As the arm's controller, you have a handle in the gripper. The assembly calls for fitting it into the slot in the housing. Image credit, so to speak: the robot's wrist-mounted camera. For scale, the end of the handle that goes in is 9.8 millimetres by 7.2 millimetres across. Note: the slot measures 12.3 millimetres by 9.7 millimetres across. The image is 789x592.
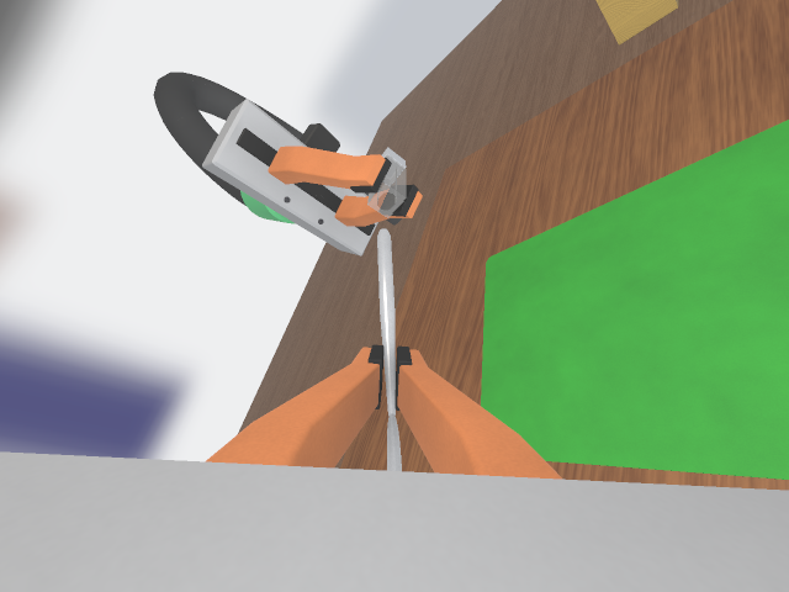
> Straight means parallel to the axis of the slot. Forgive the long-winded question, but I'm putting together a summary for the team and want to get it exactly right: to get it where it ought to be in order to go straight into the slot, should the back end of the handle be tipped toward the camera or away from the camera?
Toward
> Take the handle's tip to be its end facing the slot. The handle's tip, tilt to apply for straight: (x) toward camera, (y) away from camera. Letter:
y
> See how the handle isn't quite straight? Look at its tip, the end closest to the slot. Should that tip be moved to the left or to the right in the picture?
Right
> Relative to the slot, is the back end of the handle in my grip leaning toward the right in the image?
Yes
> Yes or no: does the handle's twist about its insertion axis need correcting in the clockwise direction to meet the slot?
Yes
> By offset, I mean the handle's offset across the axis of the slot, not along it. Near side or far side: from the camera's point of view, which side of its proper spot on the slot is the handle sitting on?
Far side
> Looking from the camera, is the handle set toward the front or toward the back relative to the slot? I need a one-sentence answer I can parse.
It is set toward the back.
